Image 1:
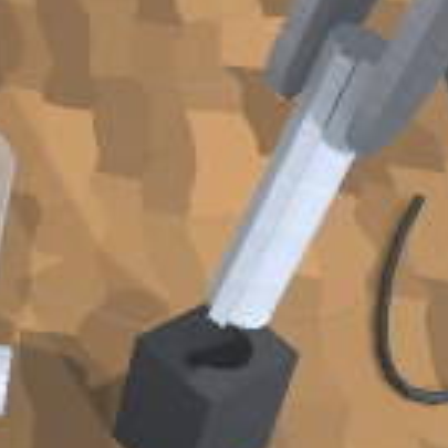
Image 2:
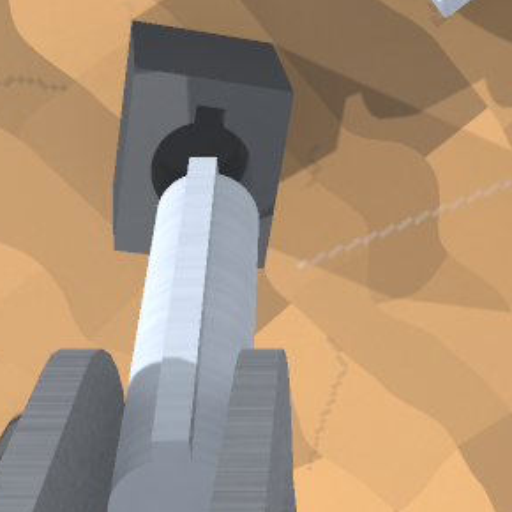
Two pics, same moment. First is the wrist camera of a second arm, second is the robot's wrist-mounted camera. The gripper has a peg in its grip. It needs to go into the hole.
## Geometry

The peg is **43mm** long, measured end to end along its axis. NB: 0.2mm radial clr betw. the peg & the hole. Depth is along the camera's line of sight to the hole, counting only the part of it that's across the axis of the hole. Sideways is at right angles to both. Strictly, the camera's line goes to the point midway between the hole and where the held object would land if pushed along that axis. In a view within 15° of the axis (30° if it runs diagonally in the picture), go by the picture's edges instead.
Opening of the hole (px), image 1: [218, 345]
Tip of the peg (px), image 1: [237, 304]
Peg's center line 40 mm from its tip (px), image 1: [358, 63]
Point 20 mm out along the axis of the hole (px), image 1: [250, 233]
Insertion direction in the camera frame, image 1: [-0.06, 0.70, 0.71]
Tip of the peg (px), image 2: [208, 218]
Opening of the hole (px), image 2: [202, 172]
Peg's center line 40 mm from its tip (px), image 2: [180, 488]
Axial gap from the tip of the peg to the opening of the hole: 6.1 mm
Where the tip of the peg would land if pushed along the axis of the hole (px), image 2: [204, 197]
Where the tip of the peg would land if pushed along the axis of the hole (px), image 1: [228, 336]

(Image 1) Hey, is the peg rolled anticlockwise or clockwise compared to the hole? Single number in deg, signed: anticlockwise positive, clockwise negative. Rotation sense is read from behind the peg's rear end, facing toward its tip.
12

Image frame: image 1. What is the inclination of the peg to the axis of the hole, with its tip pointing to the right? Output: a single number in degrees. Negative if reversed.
-9

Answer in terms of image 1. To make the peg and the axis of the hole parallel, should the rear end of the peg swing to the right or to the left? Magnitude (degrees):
Left, 9 degrees

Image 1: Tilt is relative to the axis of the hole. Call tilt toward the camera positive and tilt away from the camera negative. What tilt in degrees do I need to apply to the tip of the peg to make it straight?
-4°

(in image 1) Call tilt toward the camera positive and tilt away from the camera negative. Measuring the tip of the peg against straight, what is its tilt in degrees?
+4°

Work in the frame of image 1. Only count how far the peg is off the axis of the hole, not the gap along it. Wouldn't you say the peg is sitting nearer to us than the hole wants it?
No

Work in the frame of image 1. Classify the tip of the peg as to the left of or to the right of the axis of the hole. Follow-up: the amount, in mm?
Right, 0.9 mm
